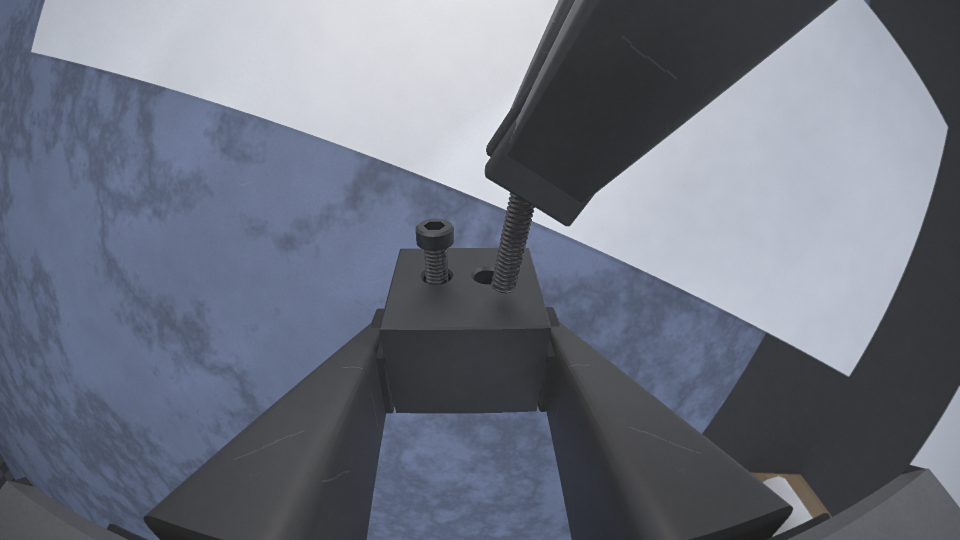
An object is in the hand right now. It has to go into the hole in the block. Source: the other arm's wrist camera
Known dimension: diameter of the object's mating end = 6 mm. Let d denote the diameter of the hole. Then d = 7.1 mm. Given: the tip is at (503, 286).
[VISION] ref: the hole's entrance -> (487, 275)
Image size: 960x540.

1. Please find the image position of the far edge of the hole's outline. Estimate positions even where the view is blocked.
(488, 267)

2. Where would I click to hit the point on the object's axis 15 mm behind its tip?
(515, 230)

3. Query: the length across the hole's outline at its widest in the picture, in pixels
27 px

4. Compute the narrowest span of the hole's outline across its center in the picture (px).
15 px

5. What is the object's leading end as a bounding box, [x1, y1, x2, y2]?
[491, 279, 514, 293]

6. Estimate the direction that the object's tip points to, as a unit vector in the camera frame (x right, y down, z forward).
[-0.16, 0.84, 0.52]

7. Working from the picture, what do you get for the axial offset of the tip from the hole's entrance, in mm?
2.7 mm

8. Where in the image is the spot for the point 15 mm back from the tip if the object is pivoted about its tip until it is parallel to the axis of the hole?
(506, 229)

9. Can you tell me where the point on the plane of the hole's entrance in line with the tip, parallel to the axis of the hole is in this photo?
(502, 295)

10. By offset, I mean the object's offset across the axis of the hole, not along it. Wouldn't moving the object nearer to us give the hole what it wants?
No

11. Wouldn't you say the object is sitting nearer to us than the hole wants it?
Yes

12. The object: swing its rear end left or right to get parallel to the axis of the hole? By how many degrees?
left, 8°

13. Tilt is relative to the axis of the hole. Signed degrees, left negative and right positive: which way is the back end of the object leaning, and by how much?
+8°

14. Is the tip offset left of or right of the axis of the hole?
right

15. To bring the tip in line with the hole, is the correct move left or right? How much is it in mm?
left, 4.0 mm
